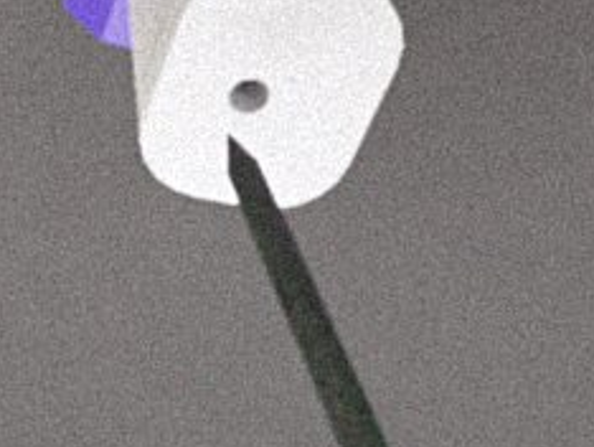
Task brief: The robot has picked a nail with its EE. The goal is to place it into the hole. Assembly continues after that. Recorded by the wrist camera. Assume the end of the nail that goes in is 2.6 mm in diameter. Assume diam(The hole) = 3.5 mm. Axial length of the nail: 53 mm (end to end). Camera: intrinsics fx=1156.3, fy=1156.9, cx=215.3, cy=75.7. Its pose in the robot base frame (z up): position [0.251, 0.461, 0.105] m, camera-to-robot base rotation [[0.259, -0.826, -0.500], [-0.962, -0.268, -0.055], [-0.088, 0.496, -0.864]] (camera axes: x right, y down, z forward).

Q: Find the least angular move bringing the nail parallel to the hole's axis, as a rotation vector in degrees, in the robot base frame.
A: [-10, 2, 0]
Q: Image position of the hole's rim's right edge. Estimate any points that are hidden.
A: [271, 94]
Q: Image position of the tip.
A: [228, 134]
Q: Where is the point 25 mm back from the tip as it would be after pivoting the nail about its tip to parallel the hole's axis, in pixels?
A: [279, 396]
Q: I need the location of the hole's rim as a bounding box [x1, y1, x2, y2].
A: [228, 80, 272, 116]
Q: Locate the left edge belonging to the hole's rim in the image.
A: [228, 103]
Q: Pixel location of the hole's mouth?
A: [250, 99]
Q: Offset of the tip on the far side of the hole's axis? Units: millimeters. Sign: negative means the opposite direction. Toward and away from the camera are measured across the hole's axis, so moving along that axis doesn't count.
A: -2.2
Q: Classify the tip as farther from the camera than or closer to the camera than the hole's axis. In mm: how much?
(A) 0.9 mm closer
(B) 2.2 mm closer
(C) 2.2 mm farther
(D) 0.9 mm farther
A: B
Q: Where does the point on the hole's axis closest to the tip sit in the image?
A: [262, 151]
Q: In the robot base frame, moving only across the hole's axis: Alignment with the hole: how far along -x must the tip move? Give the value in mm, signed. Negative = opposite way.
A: 1.1
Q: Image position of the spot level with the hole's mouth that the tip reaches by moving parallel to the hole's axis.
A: [218, 82]
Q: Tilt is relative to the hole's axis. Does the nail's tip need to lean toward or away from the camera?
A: It needs to lean away from the camera.
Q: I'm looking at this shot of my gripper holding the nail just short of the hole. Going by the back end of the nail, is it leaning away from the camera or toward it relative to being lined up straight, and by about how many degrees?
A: Away from the camera, 6°
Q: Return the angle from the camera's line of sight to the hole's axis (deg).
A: 36 deg
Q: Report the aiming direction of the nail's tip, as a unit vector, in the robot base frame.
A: [0.05, 0.38, -0.93]
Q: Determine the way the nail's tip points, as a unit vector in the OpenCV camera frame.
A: [-0.27, -0.60, 0.76]
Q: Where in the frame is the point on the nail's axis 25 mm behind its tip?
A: [347, 408]
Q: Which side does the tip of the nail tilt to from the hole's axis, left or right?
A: left
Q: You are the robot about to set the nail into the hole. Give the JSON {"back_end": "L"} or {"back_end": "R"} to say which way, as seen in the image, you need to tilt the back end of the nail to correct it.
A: {"back_end": "L"}
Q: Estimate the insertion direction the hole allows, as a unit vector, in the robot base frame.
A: [0.01, 0.21, -0.98]
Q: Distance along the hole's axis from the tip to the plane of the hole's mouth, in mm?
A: 7.0 mm
